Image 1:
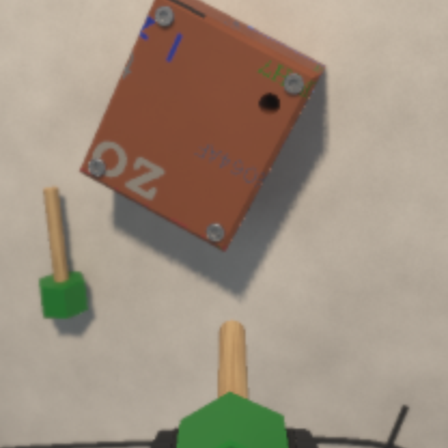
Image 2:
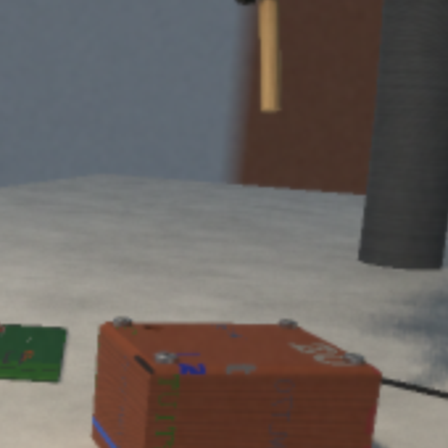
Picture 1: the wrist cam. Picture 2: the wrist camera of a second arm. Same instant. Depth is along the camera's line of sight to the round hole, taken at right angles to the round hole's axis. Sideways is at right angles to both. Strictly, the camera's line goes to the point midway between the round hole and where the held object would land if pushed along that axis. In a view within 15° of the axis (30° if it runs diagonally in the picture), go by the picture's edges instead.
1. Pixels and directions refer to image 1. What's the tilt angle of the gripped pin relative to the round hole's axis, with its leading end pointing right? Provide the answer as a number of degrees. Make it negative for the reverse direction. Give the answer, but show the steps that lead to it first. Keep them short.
Leading end at [232, 332]
30 mm back along its center line: [233, 420]
If it were straight, that would be at [199, 413]
The difference has a component of 32.8 px right
At about 5.98 px/mm, that's 32.8 / 5.98 = 5.5 mm
Its rear end leans asin(5.5 / 30) = 11° that way, so its leading end points left
So: -11

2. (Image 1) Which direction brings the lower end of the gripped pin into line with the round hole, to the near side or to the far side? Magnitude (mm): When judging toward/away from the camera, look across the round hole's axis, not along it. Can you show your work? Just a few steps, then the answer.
Image 1: leading end at [232, 332], round hole at [269, 103]
Image 2: leading end at [270, 110], round hole at [153, 327]
Let g be the gap along the axis, d the offset away from image 1's camera, and s the offset to the right in image 1
s ≈ 19.5 mm
In image 1 it looks 39.4 mm out along the axis: 0.18 g + 0.94 d - 0.28 s = 39.4
In image 2 it looks 65.9 mm out along the axis: 0.98 g + 0.06 d + 0.2 s = 65.9
Solving: g = 61.1 mm, d = 36.0 mm
So: Near side, 36.0 mm
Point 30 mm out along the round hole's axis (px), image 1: [253, 119]
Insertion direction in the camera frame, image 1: [0.21, -0.23, 0.95]
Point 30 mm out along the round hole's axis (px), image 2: [162, 221]
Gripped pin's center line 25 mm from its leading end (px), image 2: [269, 22]
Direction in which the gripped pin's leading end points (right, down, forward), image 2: [0.03, 0.99, 0.11]
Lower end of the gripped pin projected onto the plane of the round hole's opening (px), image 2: [248, 315]
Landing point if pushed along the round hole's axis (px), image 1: [269, 239]
